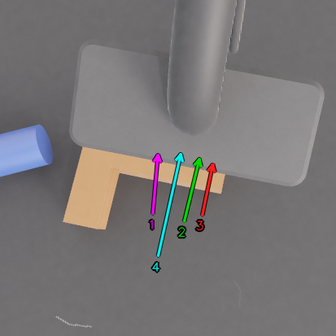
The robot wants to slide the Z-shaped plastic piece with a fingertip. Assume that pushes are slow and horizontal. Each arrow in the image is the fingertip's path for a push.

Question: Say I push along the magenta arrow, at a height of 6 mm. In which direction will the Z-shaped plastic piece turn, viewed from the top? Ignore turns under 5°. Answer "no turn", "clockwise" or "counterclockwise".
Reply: no turn

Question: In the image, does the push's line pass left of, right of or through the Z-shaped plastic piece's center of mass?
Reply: Through it

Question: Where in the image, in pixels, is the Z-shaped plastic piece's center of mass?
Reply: (156, 162)

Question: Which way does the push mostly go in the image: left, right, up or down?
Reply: up
